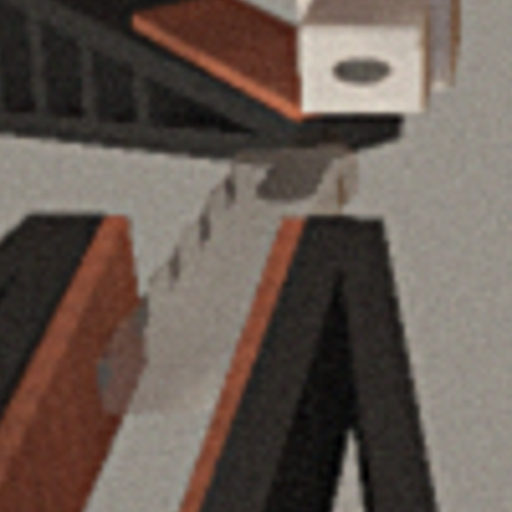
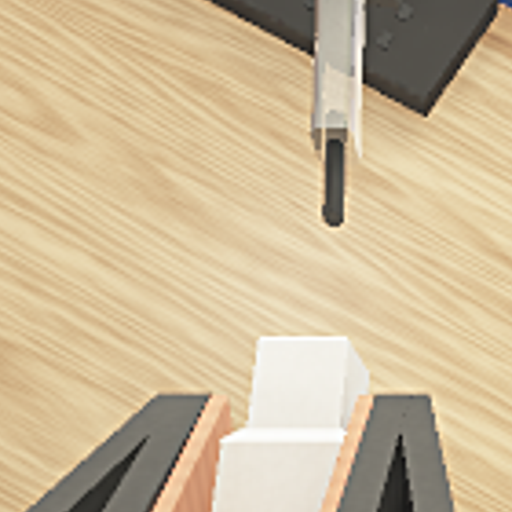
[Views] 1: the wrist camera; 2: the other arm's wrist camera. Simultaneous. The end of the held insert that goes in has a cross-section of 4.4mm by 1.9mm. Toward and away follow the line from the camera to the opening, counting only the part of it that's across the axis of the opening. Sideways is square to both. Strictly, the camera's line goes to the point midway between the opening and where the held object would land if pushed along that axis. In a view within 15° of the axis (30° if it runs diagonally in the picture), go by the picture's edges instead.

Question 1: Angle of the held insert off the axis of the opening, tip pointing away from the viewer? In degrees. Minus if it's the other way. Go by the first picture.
2

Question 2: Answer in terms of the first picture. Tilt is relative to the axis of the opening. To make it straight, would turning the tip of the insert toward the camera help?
Yes

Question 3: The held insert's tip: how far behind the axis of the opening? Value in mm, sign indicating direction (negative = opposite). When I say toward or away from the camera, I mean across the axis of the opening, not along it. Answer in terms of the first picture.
1.3

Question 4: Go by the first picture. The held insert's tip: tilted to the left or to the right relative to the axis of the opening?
Right

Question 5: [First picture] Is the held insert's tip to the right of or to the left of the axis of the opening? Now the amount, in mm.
Left, 1.7 mm

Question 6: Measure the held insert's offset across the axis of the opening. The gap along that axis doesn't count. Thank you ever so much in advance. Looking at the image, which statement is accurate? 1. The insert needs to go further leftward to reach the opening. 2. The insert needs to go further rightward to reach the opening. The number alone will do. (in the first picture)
2
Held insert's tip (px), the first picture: (316, 138)
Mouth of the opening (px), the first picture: (362, 71)
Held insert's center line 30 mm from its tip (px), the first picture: (213, 314)
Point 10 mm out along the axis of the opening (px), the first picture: (346, 118)
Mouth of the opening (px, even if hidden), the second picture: (316, 353)
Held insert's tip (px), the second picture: (333, 219)
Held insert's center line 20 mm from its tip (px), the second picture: (340, 30)
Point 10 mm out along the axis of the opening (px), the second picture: (327, 250)
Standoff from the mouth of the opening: 12.2 mm
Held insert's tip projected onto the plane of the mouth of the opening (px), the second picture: (319, 346)
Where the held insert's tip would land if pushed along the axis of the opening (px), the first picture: (338, 79)
